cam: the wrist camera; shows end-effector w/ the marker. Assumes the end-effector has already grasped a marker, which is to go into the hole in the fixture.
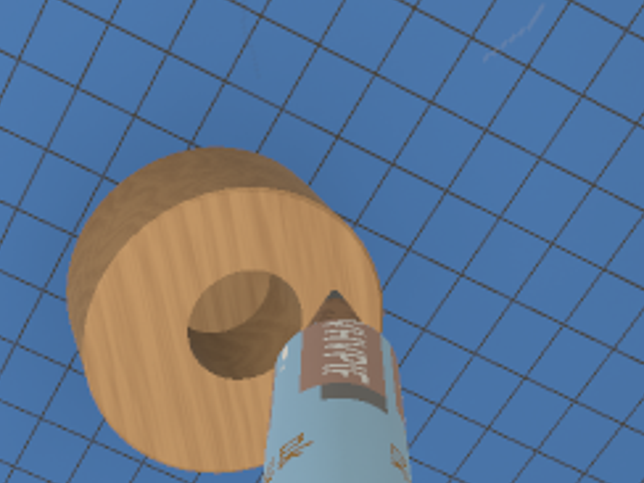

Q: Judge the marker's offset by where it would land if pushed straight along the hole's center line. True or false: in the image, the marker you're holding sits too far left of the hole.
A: False

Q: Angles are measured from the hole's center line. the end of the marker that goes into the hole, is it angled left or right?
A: right

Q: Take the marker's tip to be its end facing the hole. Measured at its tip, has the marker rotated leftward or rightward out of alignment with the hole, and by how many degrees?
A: Rightward, 14°

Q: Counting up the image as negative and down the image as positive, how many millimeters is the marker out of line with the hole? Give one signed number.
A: -9.9 mm

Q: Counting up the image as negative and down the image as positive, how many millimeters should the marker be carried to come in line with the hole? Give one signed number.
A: +9.9 mm

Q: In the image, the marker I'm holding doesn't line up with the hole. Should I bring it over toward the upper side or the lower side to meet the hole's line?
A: lower
